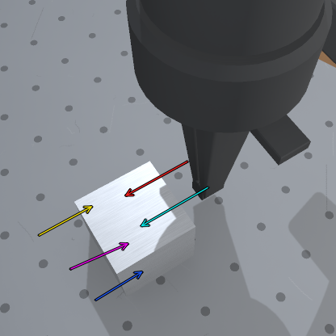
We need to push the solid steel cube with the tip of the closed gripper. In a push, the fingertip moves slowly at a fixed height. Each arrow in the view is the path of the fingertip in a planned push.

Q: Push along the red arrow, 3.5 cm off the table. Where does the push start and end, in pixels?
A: From (187, 161) to (126, 195)

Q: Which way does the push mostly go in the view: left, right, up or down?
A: left

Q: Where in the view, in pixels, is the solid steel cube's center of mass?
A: (138, 230)

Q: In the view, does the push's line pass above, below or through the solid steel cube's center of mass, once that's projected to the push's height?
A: Above it

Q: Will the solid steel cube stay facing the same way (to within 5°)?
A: No
